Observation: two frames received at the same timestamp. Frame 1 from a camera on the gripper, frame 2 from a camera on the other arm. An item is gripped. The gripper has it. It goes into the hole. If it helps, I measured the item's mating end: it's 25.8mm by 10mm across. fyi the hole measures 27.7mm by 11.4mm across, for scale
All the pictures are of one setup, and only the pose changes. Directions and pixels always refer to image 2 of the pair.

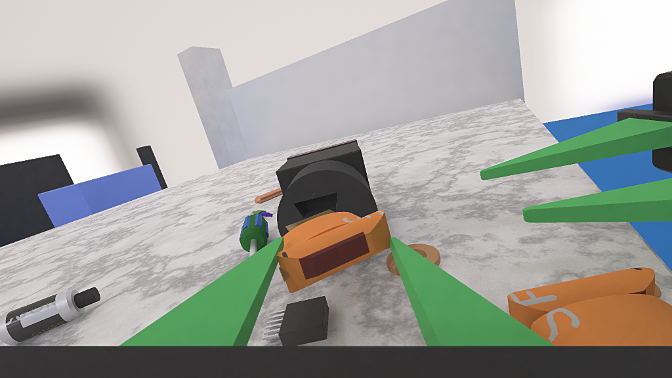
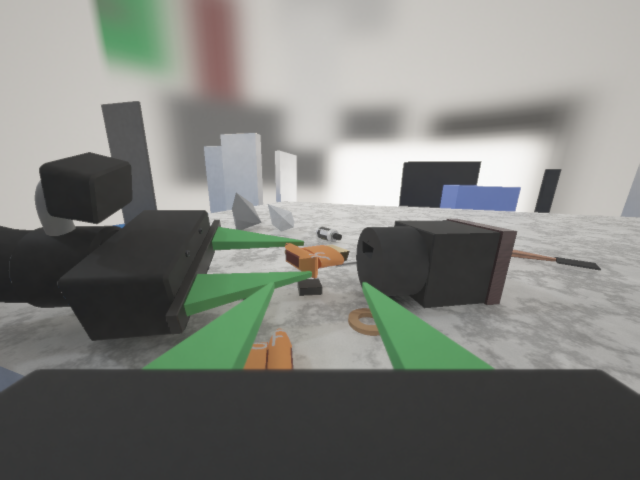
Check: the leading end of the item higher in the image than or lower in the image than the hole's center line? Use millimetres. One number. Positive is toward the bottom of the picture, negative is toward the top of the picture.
1.5
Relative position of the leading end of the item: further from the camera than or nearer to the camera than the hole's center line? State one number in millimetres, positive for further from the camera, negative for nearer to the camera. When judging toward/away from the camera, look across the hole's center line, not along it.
4.0
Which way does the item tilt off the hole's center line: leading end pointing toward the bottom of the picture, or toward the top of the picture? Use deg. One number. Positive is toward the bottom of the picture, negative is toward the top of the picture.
-5.4
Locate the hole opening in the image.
(367,250)
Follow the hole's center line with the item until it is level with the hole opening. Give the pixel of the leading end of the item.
(365,251)
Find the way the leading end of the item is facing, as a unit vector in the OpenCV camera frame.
[0.84, -0.11, 0.53]

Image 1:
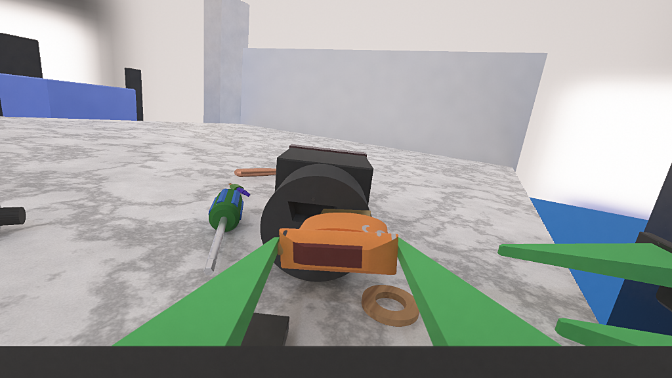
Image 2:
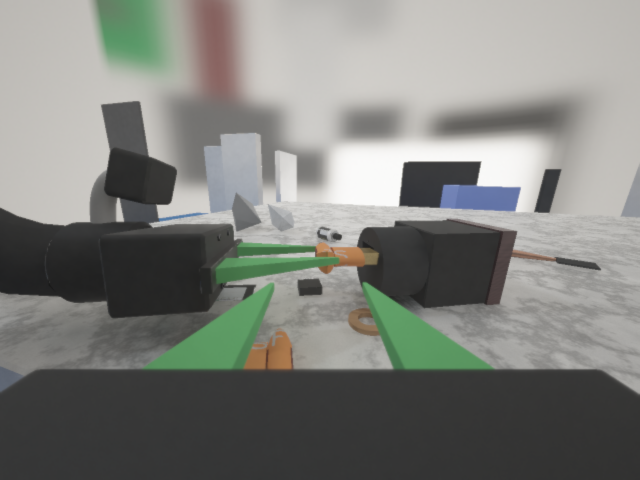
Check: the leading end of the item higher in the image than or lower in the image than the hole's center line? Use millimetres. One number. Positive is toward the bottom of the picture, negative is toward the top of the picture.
5.5
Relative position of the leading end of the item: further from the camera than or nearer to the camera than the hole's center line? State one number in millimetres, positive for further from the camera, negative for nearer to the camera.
-18.7
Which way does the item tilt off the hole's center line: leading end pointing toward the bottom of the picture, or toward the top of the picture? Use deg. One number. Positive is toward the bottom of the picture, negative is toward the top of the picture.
2.0
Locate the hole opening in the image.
(367,250)
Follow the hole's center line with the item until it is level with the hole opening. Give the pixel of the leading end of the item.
(375,256)
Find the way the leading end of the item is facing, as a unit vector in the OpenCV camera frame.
[1.00, 0.00, 0.06]

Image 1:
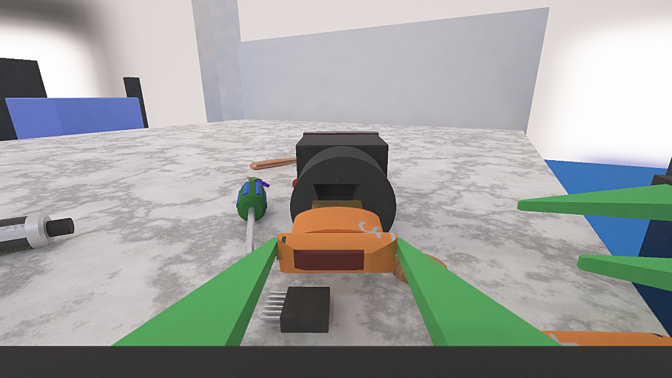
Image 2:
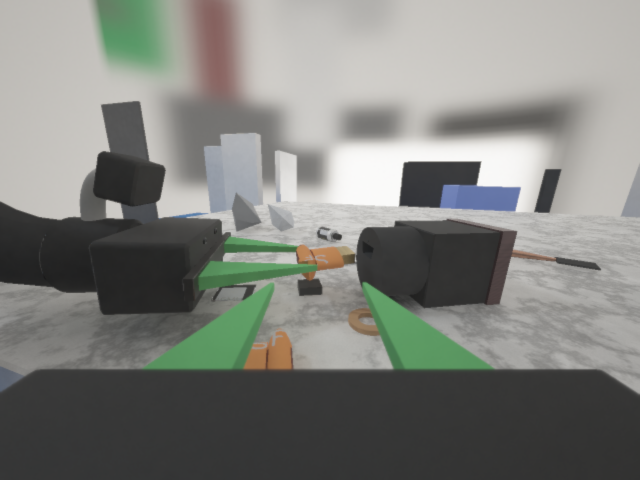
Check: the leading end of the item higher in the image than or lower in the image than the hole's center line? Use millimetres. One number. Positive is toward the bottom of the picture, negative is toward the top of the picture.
3.6
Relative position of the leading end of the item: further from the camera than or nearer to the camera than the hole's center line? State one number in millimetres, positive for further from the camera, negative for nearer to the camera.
1.1
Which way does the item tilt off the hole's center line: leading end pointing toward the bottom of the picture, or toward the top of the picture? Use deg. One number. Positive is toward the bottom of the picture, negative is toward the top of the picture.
-5.1
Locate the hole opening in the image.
(367,250)
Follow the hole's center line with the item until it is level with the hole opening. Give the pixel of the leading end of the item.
(366,254)
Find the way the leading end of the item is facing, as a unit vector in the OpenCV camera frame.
[0.98, -0.12, 0.16]

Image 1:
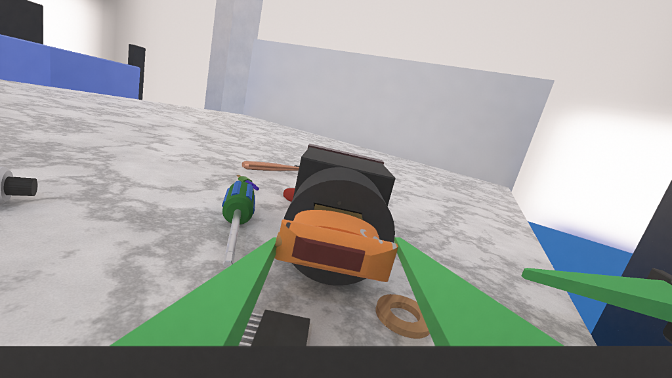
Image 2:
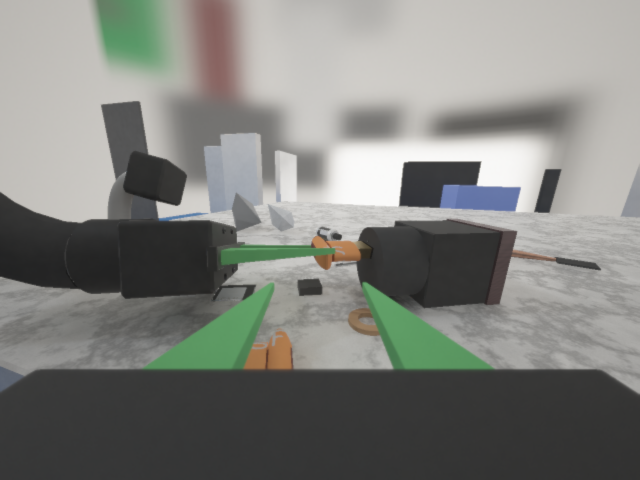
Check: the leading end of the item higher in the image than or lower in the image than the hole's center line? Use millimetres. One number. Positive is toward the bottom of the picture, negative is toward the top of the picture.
-0.4
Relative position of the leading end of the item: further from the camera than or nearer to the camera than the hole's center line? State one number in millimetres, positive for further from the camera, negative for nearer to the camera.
-0.4
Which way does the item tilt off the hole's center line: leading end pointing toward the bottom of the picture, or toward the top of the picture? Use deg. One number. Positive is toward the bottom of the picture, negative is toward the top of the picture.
0.0
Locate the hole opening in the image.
(367,250)
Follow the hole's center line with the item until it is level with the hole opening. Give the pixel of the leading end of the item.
(367,249)
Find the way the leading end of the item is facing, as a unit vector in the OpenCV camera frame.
[0.98, -0.03, 0.18]

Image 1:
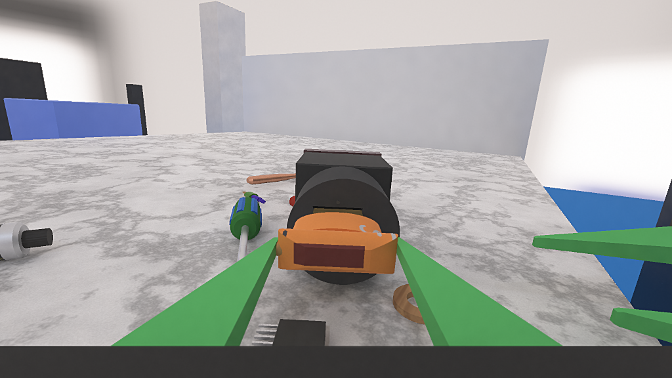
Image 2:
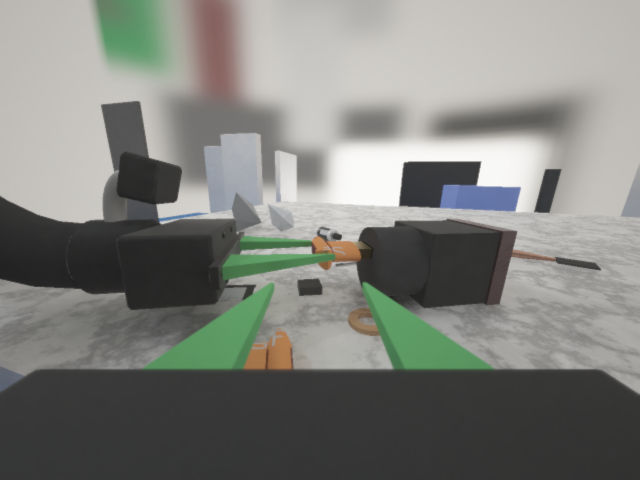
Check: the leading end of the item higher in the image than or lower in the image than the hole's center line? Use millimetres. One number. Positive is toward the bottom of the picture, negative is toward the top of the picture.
0.0
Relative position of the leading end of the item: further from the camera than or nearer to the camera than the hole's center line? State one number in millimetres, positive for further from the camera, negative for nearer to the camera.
0.0
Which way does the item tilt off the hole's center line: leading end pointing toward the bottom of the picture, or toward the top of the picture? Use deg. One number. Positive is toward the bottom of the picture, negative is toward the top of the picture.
0.1
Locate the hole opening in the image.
(367,250)
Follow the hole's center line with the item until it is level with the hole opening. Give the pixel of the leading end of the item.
(367,250)
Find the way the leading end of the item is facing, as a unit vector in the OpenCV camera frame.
[0.98, -0.03, 0.18]
